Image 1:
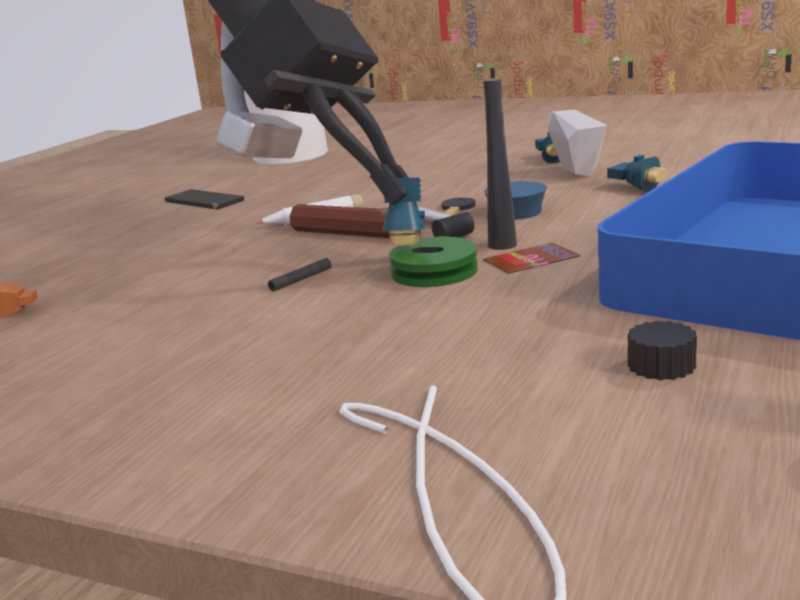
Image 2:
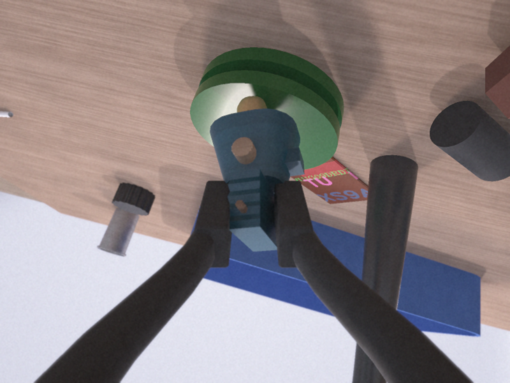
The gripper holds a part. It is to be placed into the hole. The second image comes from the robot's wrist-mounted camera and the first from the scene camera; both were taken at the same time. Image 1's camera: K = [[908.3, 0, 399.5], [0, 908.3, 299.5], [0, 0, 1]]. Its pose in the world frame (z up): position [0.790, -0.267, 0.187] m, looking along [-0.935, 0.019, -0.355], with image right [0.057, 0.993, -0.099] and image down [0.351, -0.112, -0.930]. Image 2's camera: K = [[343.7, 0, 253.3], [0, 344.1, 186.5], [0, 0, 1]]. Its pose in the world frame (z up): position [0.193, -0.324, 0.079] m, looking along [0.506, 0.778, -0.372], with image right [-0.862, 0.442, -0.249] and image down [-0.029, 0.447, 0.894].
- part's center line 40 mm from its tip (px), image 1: (402, 180)
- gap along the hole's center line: 3.2 mm
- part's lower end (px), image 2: (255, 112)

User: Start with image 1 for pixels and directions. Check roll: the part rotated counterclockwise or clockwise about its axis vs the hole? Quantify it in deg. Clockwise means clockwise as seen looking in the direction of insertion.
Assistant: counterclockwise, 9°
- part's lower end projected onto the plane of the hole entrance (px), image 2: (258, 104)
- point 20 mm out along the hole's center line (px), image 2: (247, 179)

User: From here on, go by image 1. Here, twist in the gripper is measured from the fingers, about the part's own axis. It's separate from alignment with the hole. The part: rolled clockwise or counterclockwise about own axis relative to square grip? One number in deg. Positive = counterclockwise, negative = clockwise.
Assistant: +16
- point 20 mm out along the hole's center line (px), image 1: (424, 218)

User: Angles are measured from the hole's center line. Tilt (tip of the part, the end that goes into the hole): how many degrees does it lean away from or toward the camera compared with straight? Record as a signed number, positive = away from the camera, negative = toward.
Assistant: -14°

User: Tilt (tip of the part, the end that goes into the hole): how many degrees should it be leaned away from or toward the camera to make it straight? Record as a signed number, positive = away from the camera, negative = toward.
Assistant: 14°
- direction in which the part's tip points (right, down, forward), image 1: [0.04, 0.99, 0.12]
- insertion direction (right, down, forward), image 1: [0.10, 0.93, 0.35]
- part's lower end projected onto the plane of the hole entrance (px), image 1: (405, 249)
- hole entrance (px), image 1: (427, 249)
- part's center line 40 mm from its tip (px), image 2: (256, 235)
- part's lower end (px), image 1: (404, 244)
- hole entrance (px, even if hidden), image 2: (262, 129)

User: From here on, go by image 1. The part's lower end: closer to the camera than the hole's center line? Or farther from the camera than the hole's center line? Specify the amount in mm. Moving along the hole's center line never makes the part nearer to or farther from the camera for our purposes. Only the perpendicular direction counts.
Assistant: farther, 4.6 mm

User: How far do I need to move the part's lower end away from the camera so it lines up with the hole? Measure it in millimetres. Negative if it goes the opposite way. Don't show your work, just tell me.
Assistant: -4.6

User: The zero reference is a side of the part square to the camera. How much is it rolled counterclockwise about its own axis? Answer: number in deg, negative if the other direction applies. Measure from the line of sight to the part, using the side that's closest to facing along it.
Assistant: -8

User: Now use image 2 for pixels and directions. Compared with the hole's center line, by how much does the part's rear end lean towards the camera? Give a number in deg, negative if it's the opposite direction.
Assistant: +5

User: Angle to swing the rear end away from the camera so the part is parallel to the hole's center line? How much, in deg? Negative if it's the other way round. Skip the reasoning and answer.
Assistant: +5
